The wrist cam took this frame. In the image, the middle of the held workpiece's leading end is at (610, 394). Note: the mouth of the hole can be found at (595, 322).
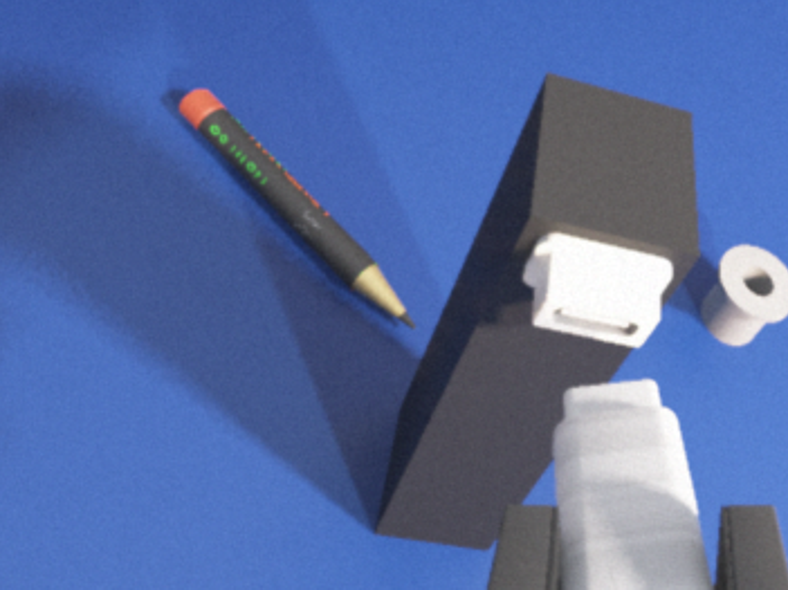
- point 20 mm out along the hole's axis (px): (589, 451)
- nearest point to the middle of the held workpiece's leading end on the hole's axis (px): (592, 392)
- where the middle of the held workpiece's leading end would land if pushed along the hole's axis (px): (611, 324)

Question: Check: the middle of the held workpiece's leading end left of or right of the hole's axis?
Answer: right

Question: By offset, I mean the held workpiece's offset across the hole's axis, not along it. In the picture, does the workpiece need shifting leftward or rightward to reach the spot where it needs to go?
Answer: It needs shifting leftward.

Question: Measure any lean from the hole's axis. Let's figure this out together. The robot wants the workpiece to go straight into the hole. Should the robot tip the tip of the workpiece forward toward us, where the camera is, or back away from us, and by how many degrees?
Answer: Forward toward us, 20.3 degrees.

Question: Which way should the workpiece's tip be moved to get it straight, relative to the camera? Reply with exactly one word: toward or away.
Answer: toward

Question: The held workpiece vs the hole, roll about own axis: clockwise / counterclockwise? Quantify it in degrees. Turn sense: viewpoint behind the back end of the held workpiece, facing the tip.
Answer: counterclockwise, 21.2 degrees

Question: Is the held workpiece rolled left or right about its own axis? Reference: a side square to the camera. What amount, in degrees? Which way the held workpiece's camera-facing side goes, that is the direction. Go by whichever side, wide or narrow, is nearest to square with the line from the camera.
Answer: right, 4.3 degrees

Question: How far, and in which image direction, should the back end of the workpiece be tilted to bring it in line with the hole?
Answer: 6.5° to the left

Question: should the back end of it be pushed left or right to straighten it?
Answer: left

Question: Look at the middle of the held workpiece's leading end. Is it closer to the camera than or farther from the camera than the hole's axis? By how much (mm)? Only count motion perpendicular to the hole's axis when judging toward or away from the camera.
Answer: farther, 0.5 mm
